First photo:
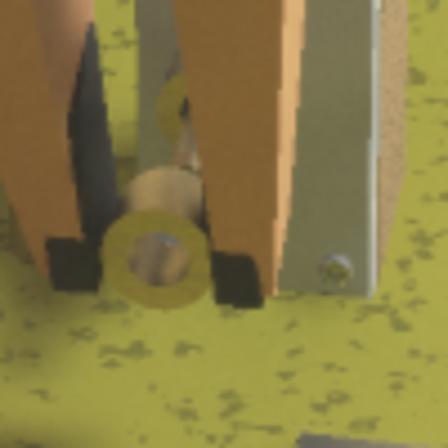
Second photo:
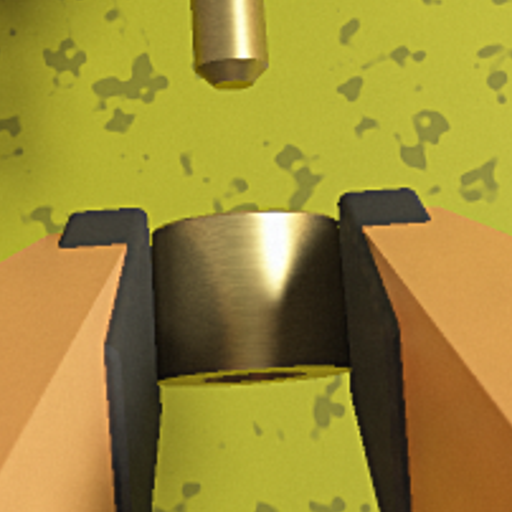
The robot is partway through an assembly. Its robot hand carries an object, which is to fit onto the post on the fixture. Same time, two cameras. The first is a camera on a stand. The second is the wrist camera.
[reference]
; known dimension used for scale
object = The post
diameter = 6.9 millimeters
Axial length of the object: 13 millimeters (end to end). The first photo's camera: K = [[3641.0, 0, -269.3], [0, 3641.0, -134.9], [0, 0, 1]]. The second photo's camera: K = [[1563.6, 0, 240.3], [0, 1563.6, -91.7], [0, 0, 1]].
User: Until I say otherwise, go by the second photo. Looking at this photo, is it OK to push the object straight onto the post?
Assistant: Yes. It's lined up and straight, so guide it straight on.
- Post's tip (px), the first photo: [187, 176]
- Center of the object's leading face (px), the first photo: [173, 217]
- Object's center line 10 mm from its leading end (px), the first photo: [161, 250]
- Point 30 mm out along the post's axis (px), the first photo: [152, 275]
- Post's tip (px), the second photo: [233, 85]
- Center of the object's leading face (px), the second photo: [244, 227]
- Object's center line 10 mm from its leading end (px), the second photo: [251, 343]
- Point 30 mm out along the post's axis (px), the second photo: [257, 429]
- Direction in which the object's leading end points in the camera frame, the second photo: [-0.07, -0.93, 0.36]
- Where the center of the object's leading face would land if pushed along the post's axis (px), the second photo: [234, 84]
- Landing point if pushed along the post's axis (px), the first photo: [188, 175]
